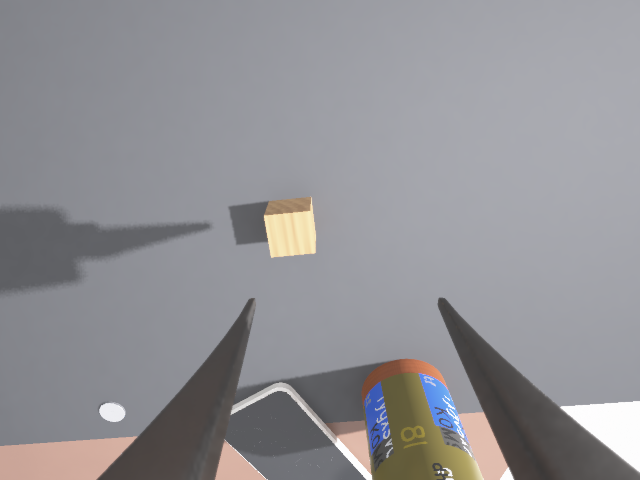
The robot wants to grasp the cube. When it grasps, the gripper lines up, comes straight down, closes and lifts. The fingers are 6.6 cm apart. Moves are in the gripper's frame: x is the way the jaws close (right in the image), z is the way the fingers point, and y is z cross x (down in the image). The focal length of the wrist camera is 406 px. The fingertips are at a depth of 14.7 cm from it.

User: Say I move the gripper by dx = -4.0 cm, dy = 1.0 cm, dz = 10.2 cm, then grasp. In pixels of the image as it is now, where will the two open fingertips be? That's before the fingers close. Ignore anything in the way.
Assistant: (214, 224) and (324, 223)

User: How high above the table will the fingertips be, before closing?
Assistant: 1.4 cm

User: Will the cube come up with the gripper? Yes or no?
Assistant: Yes

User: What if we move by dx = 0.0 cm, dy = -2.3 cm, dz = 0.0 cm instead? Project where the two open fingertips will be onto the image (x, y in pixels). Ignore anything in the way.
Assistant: (251, 244) and (445, 244)

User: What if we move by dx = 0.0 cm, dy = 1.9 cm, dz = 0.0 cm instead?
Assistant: (258, 344) and (432, 343)

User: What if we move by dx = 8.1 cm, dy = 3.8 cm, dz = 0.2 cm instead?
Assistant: (463, 380) and (626, 379)

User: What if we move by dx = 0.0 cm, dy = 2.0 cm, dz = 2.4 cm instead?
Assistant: (266, 311) and (417, 311)
